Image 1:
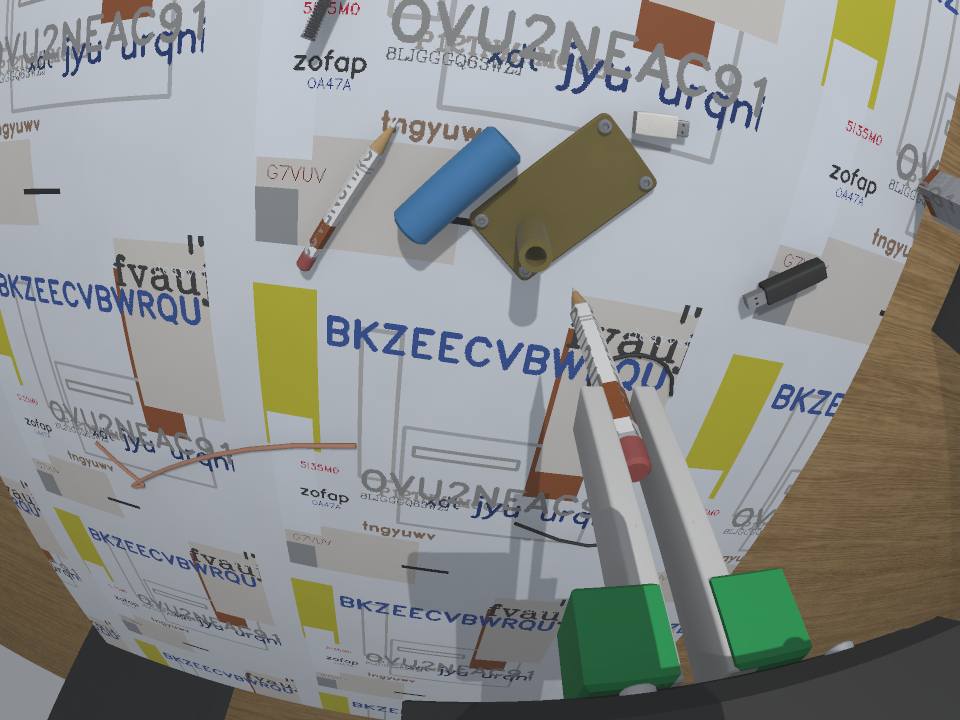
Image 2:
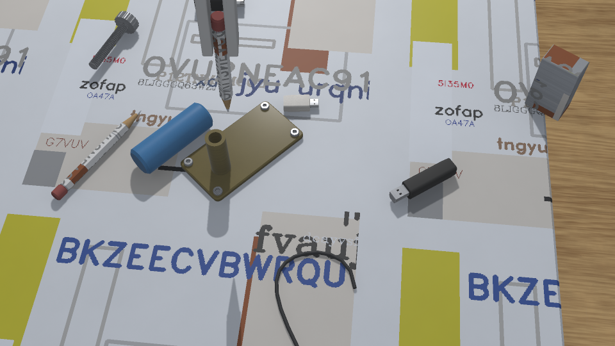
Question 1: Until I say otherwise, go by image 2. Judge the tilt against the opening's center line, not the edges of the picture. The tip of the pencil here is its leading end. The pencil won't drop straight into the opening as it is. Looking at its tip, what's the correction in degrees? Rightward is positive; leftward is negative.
+2°
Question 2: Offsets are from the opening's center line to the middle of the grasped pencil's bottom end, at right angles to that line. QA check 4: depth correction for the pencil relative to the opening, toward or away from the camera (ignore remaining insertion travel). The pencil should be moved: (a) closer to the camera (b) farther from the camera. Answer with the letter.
b
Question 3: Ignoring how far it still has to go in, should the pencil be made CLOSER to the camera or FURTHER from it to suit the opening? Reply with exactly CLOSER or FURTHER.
FURTHER
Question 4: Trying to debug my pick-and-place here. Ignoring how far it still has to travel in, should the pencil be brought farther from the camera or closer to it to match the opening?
Farther
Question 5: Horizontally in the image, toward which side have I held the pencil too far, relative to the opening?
The right.
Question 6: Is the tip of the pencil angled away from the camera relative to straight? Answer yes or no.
yes
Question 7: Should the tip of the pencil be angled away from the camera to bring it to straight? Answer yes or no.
no
